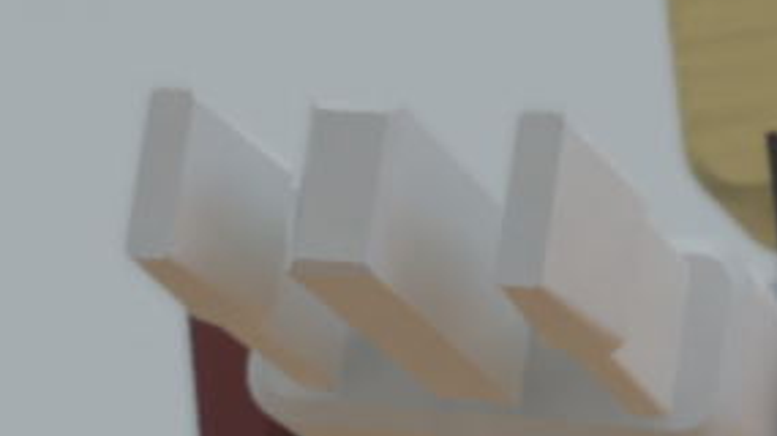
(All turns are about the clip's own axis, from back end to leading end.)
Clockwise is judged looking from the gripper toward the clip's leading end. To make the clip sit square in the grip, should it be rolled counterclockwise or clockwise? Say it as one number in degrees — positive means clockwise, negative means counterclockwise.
14

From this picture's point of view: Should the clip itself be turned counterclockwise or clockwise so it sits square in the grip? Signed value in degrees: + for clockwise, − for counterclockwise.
-14

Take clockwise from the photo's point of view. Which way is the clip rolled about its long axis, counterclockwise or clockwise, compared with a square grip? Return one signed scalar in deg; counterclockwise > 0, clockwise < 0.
-14

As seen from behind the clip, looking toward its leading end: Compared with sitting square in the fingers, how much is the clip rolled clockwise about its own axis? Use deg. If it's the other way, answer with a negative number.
-14
